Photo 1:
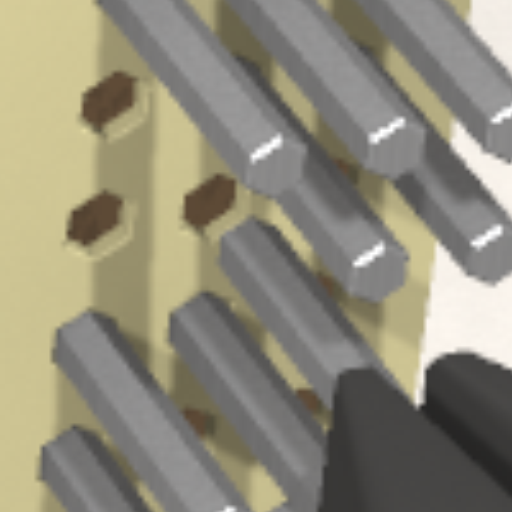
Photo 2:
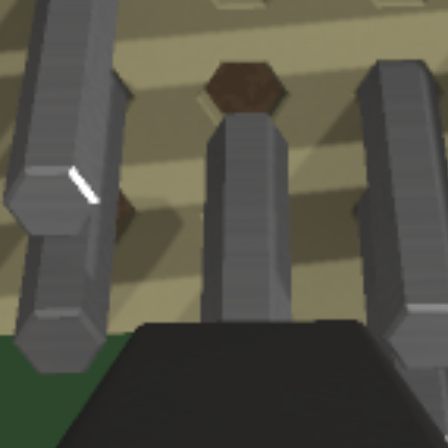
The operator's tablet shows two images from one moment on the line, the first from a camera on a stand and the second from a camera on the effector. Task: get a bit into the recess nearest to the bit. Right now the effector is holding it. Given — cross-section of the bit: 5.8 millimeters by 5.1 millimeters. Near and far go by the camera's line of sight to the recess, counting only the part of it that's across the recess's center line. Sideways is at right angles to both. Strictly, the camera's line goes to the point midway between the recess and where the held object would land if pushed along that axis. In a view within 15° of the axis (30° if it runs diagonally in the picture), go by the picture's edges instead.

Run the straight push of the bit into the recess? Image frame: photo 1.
Yes. It's lined up and straight, so slide it straight in.
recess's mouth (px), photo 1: (215, 208)
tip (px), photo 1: (245, 243)
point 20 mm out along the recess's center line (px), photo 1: (316, 337)
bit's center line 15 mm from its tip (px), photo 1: (321, 342)
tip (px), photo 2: (247, 140)
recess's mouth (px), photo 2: (243, 96)
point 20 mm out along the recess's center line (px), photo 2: (243, 257)
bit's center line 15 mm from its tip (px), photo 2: (246, 265)
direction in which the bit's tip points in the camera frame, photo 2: [-0.01, -0.47, 0.88]
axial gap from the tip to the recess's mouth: 5.9 mm
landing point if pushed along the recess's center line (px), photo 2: (246, 96)
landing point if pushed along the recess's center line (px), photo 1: (215, 205)
